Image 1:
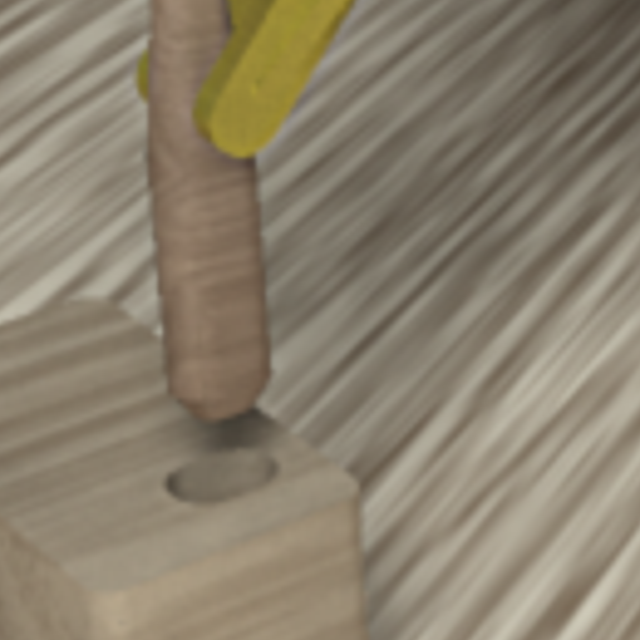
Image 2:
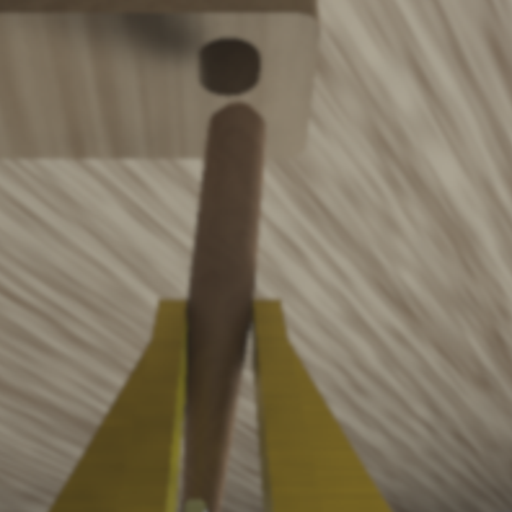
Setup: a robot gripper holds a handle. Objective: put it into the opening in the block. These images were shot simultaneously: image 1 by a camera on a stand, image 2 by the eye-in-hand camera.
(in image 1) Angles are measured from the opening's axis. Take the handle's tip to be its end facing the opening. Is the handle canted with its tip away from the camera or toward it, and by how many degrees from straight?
Tip toward the camera, 6°
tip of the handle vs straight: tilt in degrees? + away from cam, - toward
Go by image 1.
-6°
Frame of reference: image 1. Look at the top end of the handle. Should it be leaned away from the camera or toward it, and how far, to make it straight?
Toward the camera, 6 degrees
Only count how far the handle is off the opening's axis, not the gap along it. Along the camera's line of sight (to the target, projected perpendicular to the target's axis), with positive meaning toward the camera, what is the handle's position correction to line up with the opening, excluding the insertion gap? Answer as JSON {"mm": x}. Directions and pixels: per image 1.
{"mm": -1.5}
